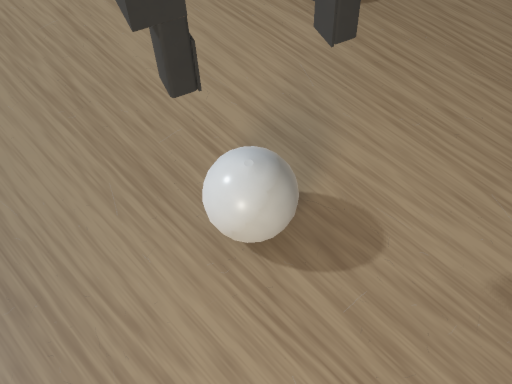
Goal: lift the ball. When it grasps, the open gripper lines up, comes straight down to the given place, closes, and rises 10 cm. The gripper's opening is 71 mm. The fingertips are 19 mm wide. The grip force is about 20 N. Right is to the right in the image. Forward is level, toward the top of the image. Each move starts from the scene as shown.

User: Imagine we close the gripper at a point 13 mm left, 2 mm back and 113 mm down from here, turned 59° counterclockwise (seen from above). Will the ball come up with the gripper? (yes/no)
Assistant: yes

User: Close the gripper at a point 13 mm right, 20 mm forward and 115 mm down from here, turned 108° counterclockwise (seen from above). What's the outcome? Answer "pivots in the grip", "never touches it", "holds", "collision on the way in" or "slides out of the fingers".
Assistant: slides out of the fingers

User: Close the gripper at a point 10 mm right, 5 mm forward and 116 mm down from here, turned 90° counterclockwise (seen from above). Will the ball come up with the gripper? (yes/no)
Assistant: yes
